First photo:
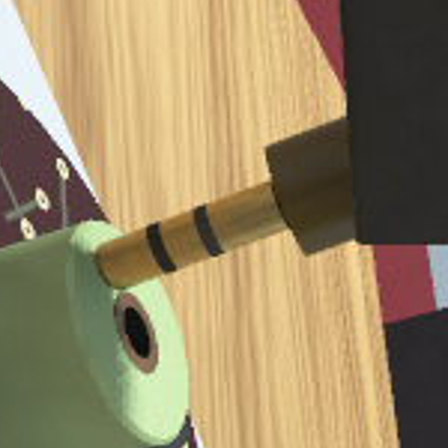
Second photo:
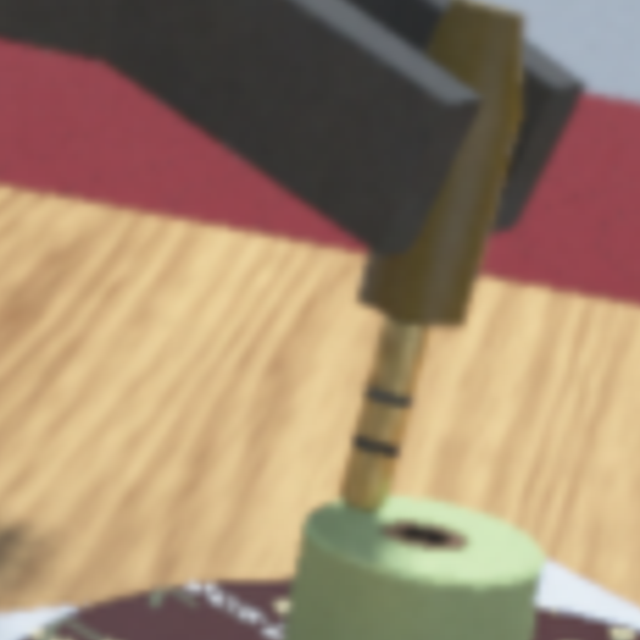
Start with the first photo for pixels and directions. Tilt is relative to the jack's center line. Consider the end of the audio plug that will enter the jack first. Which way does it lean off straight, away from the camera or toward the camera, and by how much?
Toward the camera, 7.5°
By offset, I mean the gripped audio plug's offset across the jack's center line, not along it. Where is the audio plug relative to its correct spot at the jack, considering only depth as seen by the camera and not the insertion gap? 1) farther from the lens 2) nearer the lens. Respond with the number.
2
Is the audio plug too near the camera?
Yes
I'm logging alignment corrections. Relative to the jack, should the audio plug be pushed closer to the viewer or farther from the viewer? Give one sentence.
It should be pushed farther from the viewer.
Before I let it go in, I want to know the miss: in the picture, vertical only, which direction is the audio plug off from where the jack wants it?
Up
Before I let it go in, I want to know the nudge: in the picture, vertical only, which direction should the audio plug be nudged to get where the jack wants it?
Down
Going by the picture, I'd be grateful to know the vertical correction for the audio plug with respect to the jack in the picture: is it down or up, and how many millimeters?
Down, 4.8 mm
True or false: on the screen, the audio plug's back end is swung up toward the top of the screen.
True
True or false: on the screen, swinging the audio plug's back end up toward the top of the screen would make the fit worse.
True
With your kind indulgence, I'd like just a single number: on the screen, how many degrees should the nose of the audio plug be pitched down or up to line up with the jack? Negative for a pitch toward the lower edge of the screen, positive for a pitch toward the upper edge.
+3.7°
